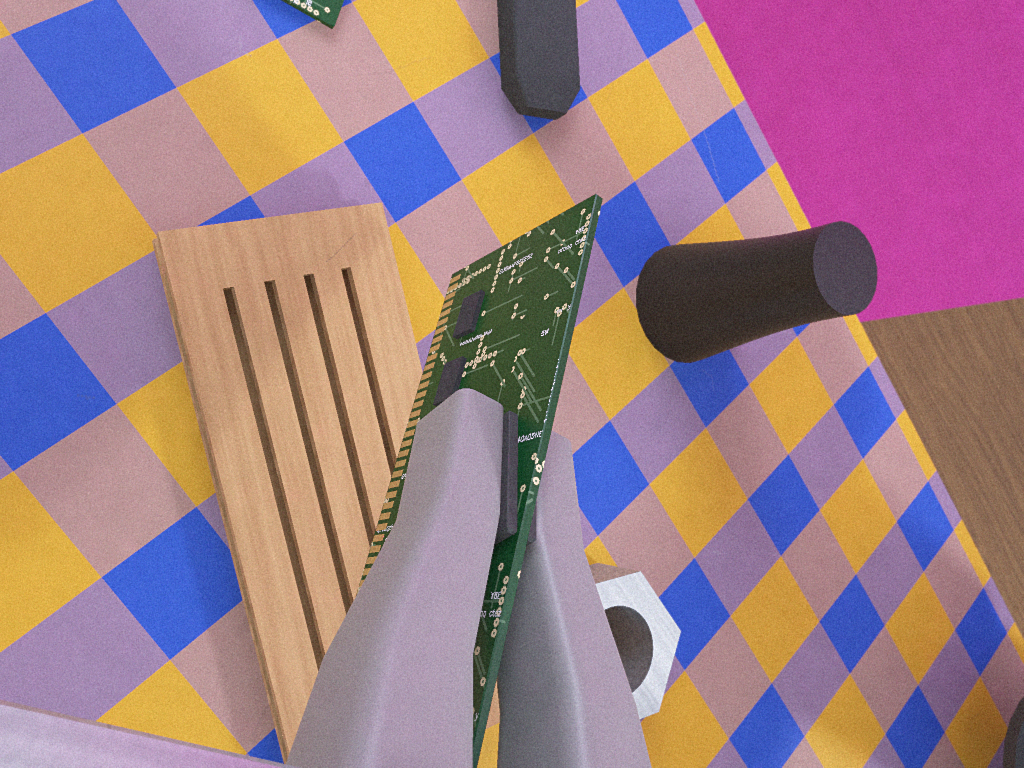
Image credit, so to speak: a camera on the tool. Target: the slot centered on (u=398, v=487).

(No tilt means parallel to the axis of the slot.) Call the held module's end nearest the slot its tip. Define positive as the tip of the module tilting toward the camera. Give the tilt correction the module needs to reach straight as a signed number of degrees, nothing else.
-7

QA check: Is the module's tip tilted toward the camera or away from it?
The tip is tilted 7° toward the camera.

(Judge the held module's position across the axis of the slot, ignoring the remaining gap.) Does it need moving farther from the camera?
Yes.

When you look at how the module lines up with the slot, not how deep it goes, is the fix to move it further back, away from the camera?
Yes

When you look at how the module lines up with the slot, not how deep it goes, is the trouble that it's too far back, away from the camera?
No

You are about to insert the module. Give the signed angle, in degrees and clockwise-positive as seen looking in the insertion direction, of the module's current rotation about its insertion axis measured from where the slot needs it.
+37°

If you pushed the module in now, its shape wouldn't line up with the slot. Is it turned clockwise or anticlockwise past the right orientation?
It's turned clockwise past it.

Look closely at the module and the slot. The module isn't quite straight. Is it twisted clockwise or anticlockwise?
clockwise

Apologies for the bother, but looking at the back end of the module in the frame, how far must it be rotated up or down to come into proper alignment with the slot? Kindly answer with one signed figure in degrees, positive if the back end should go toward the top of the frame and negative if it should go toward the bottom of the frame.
-10°
